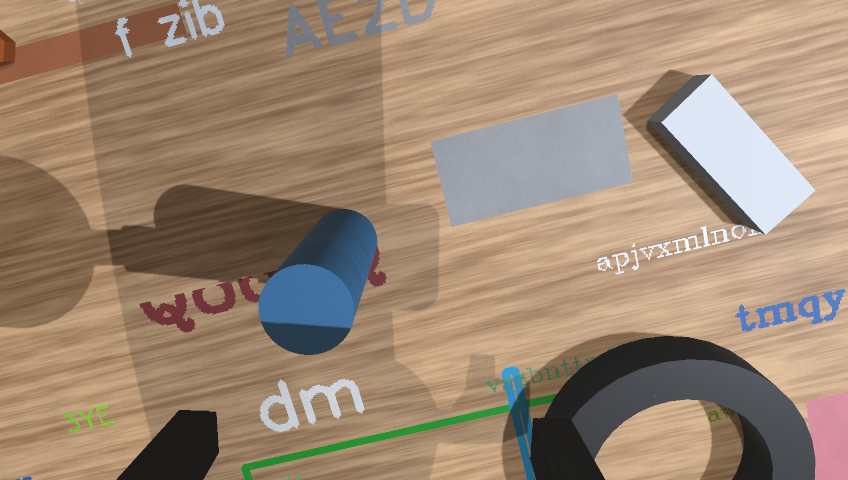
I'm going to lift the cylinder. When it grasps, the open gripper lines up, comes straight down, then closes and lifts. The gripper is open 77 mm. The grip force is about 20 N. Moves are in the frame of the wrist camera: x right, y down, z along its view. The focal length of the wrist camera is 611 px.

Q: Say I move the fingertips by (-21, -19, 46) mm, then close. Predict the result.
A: A finger catches its edge, and pushes it aside.
